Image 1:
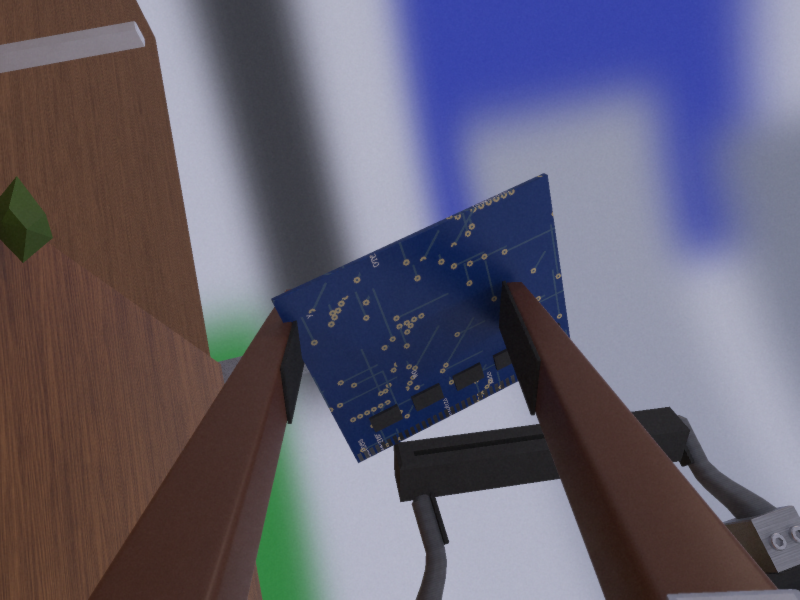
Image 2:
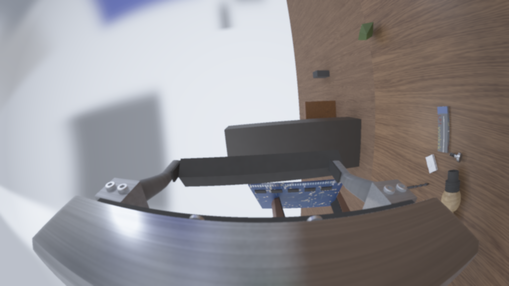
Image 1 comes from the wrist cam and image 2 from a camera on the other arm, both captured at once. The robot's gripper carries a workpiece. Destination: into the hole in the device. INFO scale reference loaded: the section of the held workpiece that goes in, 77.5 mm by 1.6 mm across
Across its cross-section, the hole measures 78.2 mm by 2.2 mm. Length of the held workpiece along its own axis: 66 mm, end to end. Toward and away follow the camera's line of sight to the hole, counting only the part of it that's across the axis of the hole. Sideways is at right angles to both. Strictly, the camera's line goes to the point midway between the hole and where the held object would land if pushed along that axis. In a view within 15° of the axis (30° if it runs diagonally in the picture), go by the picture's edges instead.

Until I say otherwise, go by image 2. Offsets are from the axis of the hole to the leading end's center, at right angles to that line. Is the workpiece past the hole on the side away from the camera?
Yes

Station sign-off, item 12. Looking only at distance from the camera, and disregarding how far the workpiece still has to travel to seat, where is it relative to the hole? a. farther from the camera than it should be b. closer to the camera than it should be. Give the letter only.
a

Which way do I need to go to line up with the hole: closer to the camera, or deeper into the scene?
Closer to the camera.

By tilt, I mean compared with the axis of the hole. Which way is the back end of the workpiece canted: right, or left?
It's canted right.

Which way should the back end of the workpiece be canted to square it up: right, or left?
It should be canted left.

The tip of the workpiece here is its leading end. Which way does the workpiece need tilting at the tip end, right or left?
Right

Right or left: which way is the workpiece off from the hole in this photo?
It's off to the right.
